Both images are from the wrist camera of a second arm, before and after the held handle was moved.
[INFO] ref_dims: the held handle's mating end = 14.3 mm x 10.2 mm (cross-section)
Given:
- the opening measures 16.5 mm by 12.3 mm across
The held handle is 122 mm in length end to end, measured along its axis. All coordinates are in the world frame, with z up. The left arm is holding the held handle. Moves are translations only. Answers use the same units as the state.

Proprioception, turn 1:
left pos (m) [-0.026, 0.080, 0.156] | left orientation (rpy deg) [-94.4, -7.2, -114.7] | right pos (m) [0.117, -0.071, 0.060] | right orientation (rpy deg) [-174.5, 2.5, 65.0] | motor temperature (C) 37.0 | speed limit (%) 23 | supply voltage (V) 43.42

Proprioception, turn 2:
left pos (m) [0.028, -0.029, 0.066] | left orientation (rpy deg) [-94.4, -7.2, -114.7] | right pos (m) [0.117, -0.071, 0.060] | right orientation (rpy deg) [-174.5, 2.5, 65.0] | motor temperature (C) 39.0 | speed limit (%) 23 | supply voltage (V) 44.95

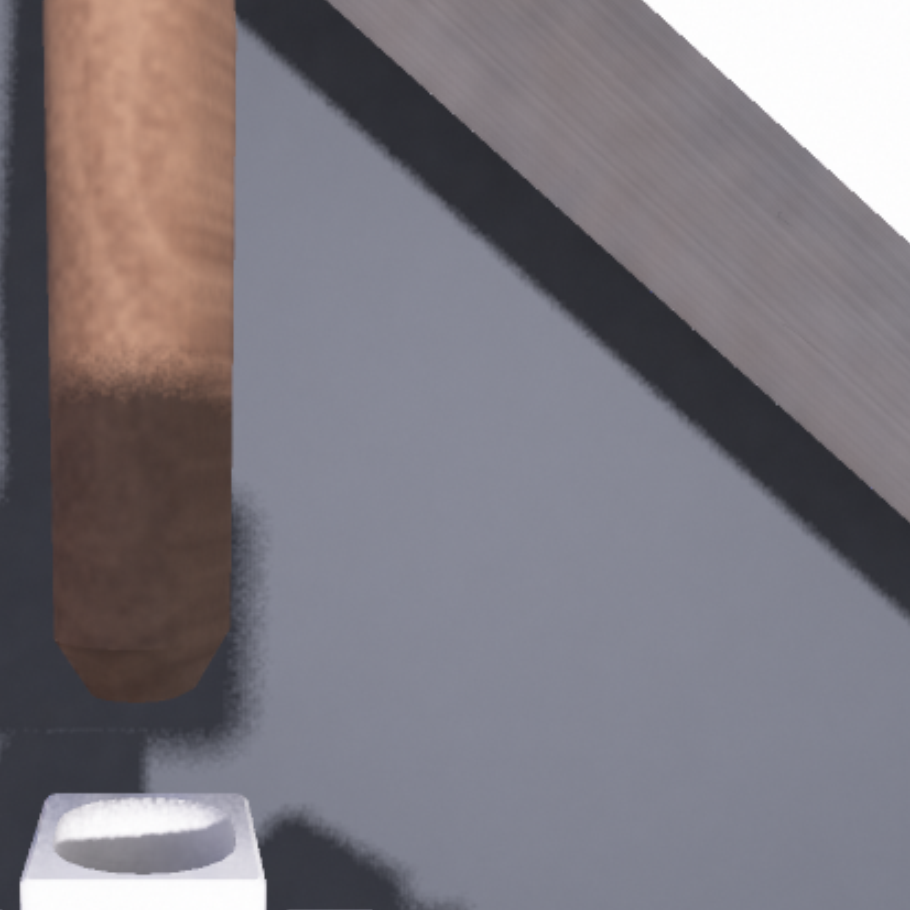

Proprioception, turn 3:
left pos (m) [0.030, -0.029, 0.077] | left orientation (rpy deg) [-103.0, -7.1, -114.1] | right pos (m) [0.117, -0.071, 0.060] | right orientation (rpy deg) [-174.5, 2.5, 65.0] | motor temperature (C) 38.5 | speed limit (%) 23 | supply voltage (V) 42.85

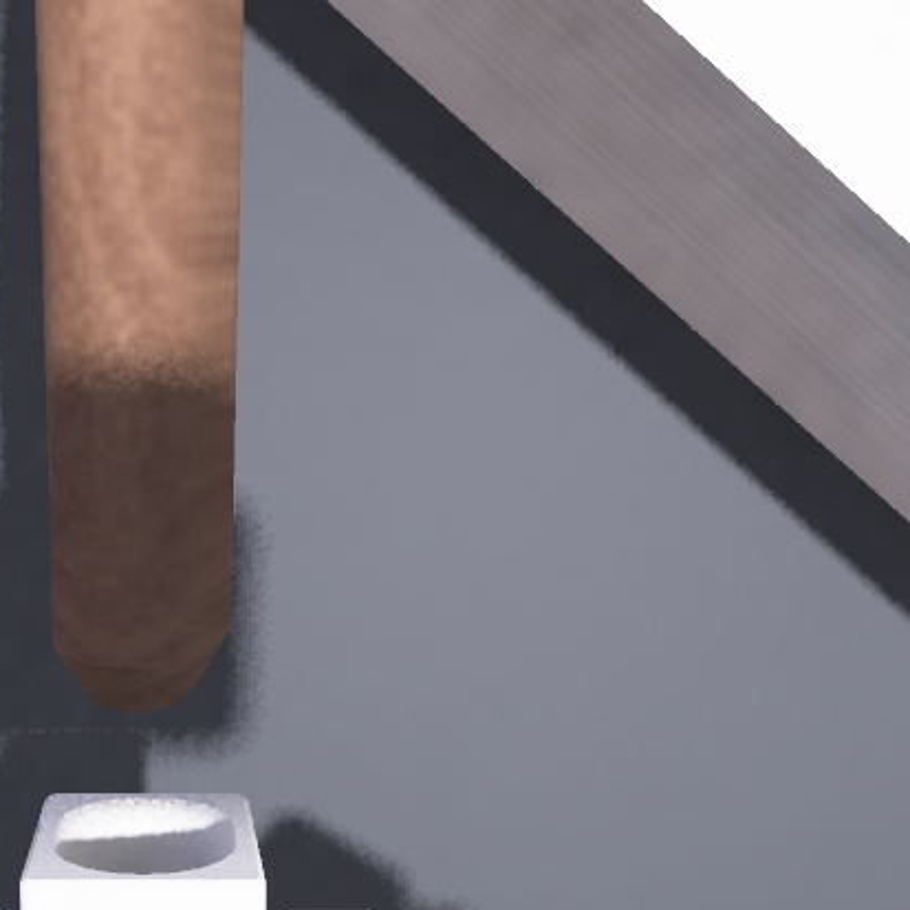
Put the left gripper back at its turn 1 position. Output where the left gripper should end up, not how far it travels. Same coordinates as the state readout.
[-0.026, 0.080, 0.156]
